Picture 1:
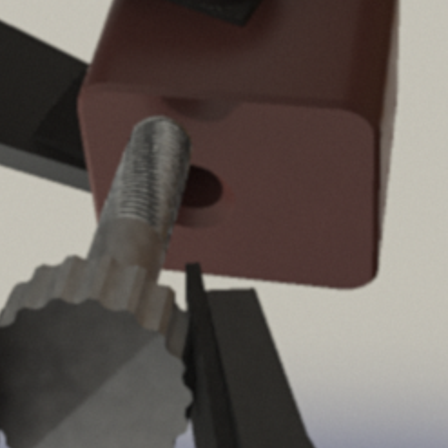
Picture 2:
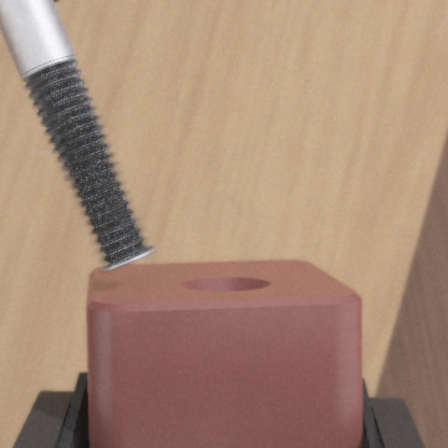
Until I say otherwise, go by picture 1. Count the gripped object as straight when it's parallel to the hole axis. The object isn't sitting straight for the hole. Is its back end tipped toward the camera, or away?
Toward

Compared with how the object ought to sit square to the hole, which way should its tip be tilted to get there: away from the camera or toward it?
Toward it

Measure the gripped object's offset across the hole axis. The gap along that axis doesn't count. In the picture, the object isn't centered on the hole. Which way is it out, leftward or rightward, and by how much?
Leftward, 4.9 mm

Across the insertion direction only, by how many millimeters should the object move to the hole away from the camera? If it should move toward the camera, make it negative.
+12.0 mm

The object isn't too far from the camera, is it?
No, it isn't.

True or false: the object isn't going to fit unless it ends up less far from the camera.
False
